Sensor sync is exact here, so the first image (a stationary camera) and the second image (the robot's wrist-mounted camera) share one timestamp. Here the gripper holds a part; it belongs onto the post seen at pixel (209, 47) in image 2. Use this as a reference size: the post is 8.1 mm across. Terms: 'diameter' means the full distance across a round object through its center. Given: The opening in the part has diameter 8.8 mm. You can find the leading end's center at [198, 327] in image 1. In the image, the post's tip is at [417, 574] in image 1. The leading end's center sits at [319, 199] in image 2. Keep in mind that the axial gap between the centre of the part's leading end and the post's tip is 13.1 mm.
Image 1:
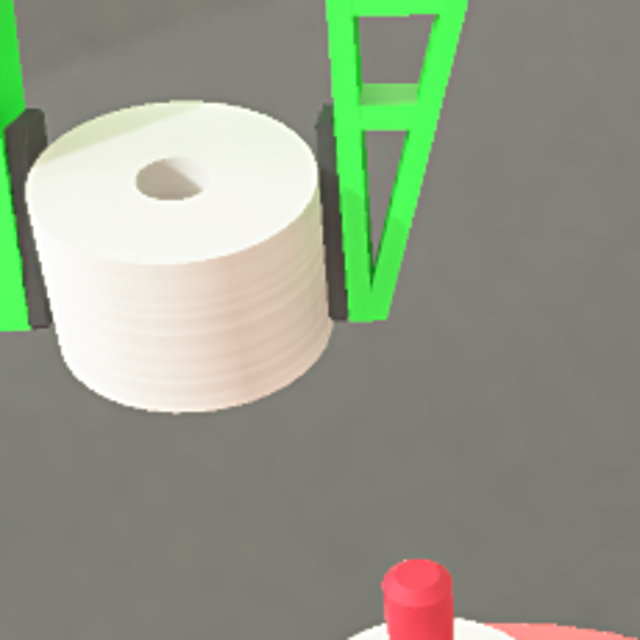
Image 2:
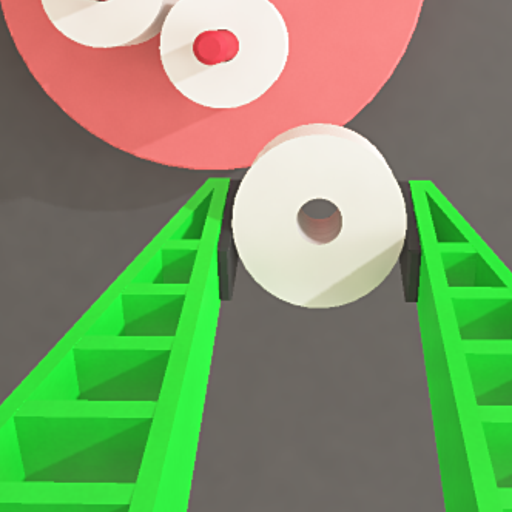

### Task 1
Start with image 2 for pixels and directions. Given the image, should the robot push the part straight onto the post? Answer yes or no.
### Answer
No. Shift the part 25.3 mm to the left and 32.1 mm toward the top of the picture. Then slide it straight on.
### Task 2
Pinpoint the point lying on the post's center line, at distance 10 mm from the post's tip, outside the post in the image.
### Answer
[202, 49]
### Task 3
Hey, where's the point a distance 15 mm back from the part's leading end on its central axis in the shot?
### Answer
[319, 213]
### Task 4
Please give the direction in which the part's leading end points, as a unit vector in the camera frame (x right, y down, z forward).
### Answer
[0.00, -0.03, 1.00]
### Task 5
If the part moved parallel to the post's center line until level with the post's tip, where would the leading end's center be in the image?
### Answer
[319, 186]
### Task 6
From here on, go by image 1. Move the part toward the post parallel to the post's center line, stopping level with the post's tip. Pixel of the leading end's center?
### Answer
[211, 409]
